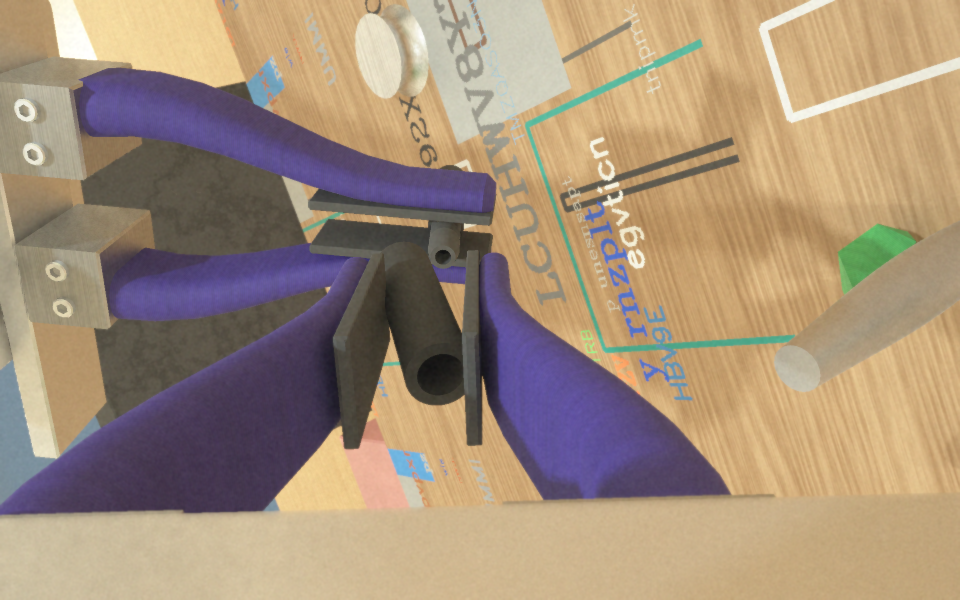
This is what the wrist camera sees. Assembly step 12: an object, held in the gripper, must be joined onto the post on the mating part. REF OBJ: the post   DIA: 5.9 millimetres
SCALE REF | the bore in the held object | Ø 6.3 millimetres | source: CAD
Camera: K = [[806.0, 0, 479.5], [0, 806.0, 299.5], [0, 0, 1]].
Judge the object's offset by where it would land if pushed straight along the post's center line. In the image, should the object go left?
No
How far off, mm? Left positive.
6.8 mm
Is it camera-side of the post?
Yes.
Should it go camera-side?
No.
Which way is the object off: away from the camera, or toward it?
toward
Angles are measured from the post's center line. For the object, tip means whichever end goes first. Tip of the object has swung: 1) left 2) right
1
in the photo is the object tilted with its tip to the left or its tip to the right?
left
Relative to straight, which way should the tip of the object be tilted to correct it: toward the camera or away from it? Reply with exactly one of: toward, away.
toward
